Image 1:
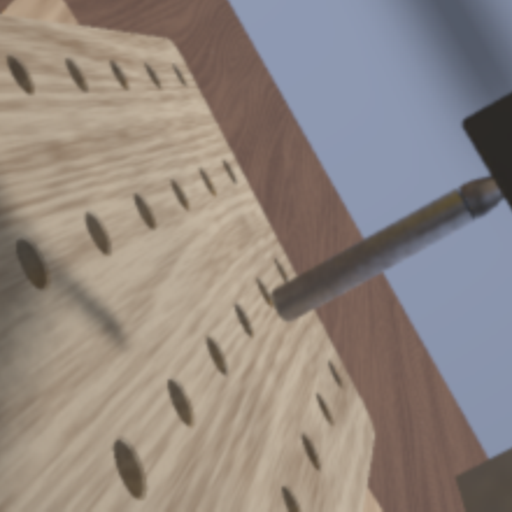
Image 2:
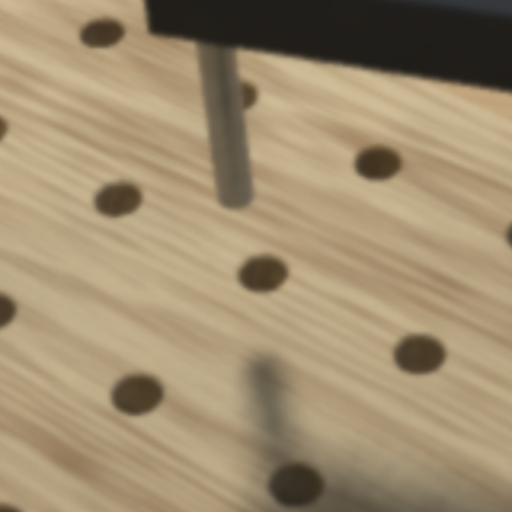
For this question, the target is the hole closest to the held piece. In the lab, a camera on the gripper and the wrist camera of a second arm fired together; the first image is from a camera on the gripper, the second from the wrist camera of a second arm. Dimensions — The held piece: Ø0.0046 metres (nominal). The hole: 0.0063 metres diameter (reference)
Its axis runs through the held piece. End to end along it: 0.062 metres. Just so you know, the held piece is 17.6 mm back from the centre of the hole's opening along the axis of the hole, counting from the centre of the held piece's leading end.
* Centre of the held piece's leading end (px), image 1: (278, 307)
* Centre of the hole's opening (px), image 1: (181, 401)
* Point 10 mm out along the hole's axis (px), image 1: (247, 367)
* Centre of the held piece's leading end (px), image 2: (236, 198)
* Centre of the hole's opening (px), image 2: (263, 272)
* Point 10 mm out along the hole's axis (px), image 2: (256, 215)
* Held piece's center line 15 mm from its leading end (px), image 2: (223, 106)
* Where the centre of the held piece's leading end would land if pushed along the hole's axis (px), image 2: (248, 302)
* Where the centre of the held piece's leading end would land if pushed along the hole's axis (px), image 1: (160, 369)
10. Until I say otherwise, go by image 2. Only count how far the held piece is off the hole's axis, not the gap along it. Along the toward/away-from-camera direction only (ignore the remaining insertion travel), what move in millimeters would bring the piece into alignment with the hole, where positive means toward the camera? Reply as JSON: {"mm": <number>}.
{"mm": -4.7}
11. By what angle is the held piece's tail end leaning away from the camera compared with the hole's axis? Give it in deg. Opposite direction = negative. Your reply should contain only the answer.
-1
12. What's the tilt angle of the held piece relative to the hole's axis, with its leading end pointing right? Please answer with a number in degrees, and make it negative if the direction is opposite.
+1
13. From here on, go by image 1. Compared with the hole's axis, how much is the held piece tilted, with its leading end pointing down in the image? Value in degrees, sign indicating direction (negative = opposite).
+1
